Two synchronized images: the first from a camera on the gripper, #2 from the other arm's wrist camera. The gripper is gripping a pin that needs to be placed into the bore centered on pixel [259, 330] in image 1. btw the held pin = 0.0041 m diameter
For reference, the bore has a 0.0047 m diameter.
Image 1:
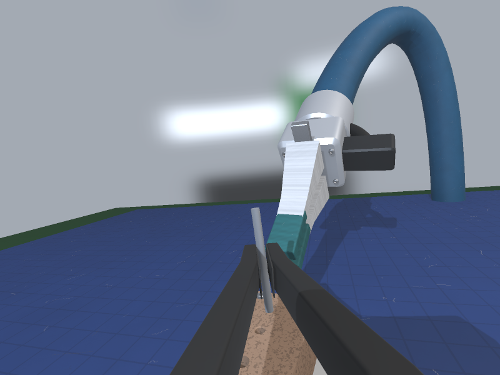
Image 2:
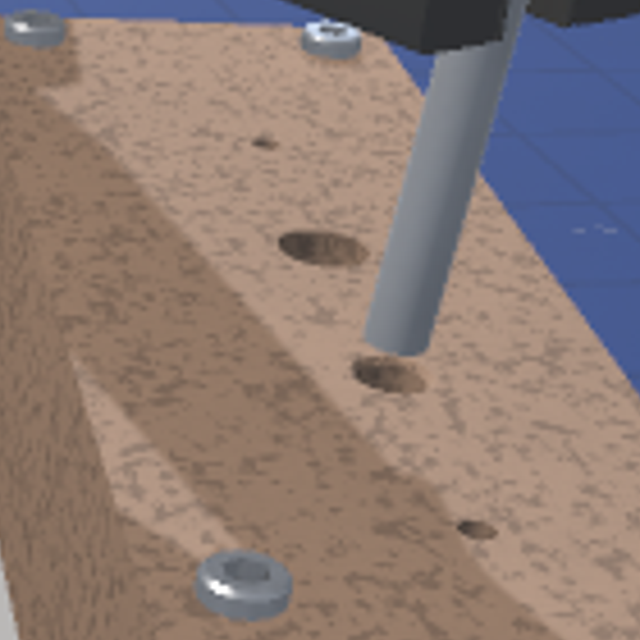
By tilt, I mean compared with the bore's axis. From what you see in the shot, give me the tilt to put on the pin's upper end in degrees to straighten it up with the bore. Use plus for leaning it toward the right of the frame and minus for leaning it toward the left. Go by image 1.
2°
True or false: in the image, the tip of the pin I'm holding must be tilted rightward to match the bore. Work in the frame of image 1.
False
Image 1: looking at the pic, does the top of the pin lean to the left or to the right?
left
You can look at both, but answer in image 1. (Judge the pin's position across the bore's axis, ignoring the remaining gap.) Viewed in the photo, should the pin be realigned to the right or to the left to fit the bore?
Left
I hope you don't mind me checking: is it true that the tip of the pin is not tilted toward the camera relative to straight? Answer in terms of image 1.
No
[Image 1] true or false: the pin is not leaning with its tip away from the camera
true
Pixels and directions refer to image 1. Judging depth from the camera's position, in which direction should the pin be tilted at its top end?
Toward the camera's position
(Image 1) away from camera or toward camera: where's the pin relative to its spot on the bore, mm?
away from camera, 5.3 mm
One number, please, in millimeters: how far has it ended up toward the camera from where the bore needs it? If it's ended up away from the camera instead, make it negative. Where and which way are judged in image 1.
-5.3 mm
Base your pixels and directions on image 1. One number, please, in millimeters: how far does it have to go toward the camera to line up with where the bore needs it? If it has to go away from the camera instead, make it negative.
+5.3 mm
